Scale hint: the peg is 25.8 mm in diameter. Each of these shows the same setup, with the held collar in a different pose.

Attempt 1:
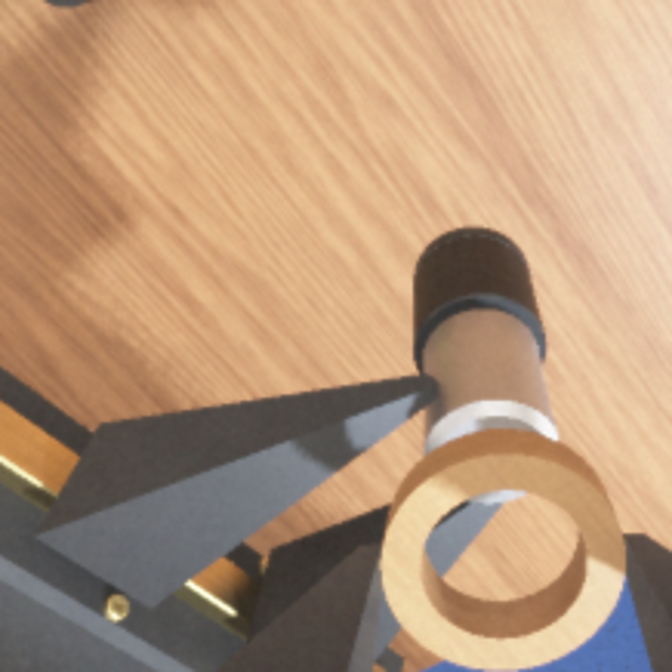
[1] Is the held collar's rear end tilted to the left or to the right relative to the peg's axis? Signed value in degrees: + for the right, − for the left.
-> -0.5

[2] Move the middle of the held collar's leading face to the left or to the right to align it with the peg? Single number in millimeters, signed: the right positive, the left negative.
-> 0.0

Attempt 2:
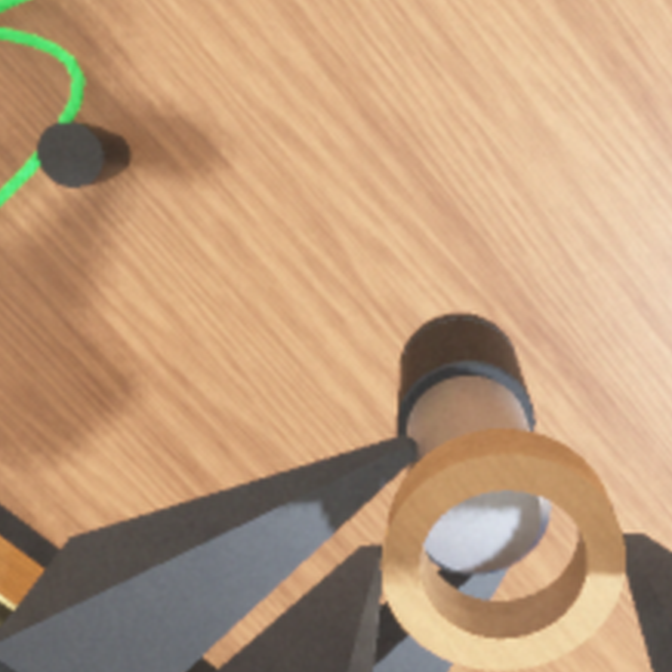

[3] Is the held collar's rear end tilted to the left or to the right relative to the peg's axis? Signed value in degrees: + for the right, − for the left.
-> -2.5

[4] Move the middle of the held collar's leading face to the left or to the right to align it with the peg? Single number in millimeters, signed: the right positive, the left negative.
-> -3.3

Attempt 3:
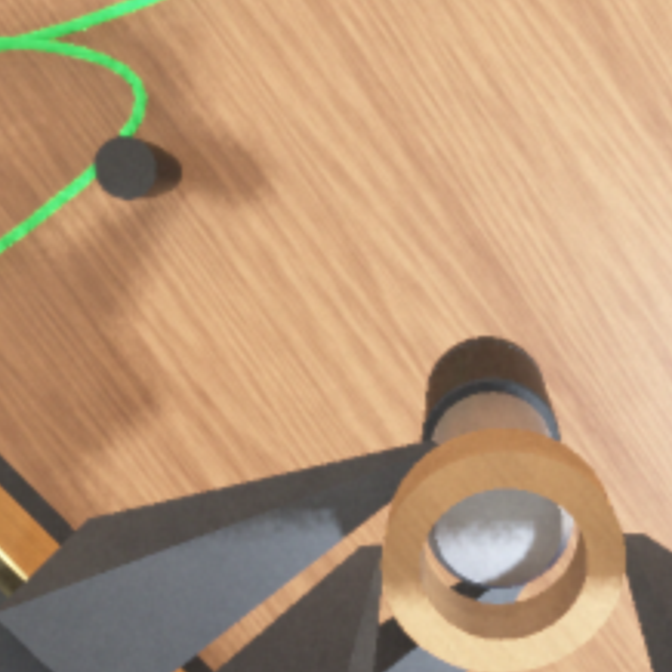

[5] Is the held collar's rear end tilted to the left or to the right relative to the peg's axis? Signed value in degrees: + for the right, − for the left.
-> 0.3

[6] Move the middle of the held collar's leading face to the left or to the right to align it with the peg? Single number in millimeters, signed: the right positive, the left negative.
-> -0.1

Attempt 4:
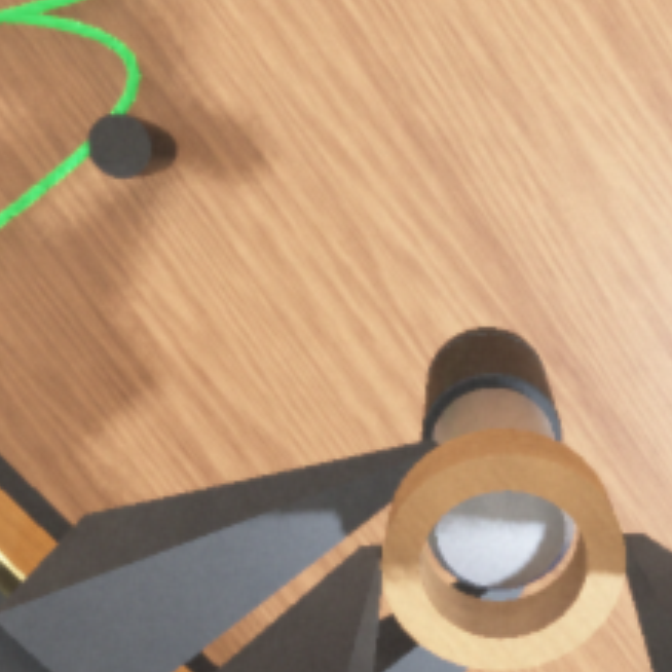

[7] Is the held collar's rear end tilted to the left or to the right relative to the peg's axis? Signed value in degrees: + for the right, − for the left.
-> 0.1

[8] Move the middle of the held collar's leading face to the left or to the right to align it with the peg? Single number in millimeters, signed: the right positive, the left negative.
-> 0.1
